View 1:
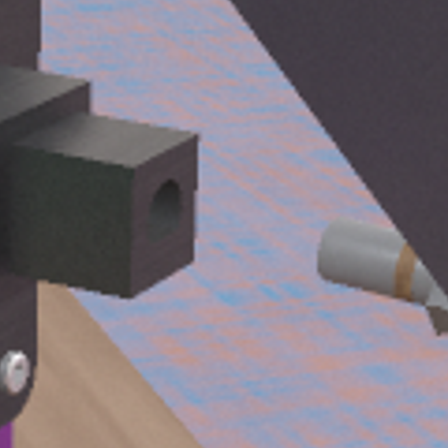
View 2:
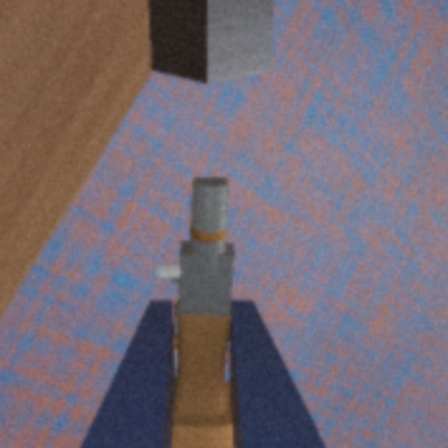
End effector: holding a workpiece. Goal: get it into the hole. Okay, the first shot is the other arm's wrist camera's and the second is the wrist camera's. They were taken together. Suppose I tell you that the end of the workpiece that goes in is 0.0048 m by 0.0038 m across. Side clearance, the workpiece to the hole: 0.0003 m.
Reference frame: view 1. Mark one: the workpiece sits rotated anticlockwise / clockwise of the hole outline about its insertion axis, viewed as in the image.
anticlockwise
